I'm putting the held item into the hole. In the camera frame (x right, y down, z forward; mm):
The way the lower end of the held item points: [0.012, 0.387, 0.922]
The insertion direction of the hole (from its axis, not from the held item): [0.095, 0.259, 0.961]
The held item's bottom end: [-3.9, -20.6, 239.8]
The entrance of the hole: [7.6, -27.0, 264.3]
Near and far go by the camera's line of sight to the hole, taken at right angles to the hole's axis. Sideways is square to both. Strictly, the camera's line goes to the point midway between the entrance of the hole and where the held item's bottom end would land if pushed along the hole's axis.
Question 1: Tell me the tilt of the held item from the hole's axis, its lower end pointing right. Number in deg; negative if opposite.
-6
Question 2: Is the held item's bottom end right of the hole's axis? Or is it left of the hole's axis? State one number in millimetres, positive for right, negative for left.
-11.9
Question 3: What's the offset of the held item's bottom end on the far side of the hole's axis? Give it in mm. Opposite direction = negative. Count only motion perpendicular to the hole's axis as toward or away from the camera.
-10.1
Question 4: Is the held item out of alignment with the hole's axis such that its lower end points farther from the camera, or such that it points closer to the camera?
Closer
